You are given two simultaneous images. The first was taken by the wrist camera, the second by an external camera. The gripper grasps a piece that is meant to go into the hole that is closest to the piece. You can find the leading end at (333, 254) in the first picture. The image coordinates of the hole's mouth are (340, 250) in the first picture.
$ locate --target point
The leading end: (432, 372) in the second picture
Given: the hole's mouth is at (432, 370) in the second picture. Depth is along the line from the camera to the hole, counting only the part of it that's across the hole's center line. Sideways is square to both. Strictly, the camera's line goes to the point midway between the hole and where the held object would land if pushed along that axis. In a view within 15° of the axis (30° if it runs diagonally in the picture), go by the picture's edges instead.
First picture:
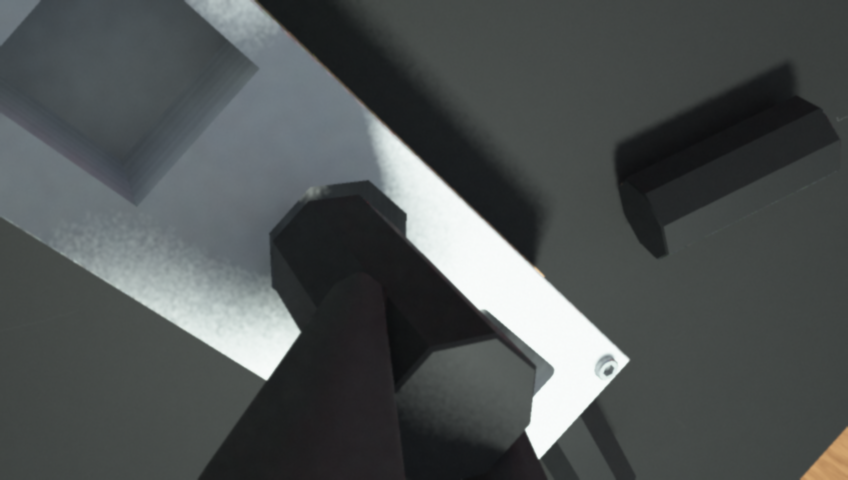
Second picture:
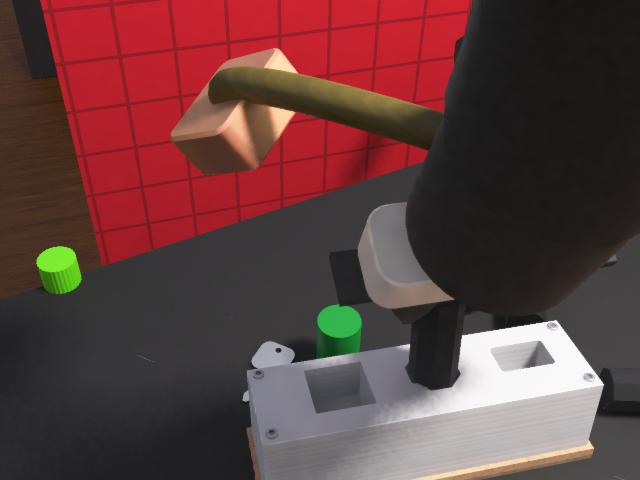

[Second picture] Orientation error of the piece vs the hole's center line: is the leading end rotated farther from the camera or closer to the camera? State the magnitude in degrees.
0.2 degrees closer

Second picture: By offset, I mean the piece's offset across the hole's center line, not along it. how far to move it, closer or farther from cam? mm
farther, 1.5 mm

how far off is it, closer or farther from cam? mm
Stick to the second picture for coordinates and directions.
closer, 1.5 mm
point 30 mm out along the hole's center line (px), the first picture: (400, 325)
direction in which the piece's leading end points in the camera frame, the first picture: [-0.41, -0.39, 0.83]
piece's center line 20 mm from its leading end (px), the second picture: (435, 343)
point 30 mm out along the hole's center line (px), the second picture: (437, 327)
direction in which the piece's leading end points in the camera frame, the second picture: [0.01, 0.83, 0.56]
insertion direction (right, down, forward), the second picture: [0.01, 0.82, 0.57]
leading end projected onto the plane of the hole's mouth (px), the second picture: (432, 372)
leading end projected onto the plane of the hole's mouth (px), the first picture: (333, 253)
